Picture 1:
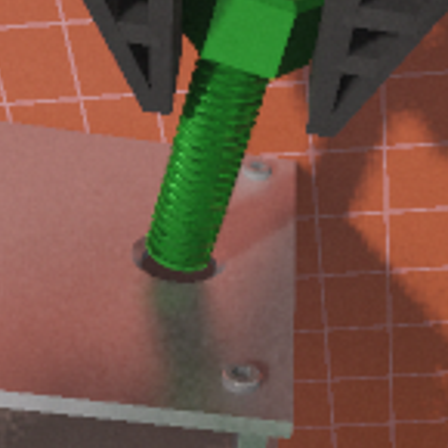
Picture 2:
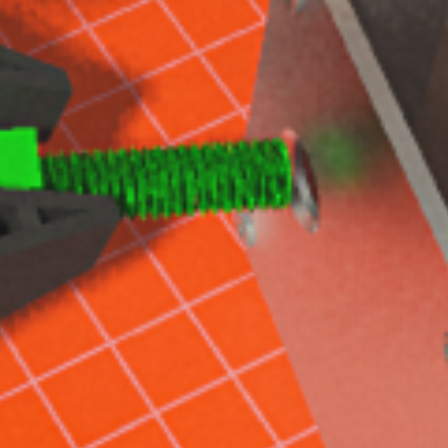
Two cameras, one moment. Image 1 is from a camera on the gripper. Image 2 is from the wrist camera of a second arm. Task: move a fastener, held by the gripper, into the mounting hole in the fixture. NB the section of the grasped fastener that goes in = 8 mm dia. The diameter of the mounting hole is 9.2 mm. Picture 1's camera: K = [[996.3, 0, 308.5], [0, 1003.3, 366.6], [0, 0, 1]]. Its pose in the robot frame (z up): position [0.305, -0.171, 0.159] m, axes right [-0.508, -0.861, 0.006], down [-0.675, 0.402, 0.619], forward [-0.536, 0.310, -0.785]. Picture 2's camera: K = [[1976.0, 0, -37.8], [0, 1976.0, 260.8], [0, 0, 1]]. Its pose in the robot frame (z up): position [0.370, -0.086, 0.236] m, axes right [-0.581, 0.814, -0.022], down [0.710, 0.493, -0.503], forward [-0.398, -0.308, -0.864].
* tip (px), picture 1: [177, 252]
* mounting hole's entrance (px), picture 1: [179, 255]
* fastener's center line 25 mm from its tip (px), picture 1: [237, 56]
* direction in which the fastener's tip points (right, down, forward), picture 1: [-0.32, 0.72, 0.62]
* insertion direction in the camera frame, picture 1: [-0.15, 0.78, 0.61]
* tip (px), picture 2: [283, 173]
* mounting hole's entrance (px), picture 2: [299, 181]
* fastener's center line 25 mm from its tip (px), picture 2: [49, 189]
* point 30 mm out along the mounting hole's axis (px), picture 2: [31, 248]
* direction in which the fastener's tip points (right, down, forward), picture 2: [1.00, -0.07, 0.06]
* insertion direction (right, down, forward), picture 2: [0.96, -0.24, 0.12]
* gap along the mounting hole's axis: 2.1 mm
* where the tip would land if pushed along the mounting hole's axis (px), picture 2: [302, 168]
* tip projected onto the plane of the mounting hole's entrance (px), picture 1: [176, 267]
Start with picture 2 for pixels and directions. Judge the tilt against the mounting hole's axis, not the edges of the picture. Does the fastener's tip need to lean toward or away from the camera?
It needs to lean away from the camera.
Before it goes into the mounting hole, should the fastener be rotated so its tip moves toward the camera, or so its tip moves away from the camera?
It should be rotated so its tip moves away from the camera.
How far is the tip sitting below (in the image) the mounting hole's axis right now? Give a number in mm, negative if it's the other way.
-1.2
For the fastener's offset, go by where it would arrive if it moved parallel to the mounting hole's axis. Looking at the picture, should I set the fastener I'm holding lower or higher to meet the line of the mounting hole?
lower
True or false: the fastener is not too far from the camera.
True
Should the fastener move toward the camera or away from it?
away
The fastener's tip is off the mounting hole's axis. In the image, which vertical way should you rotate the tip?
Up
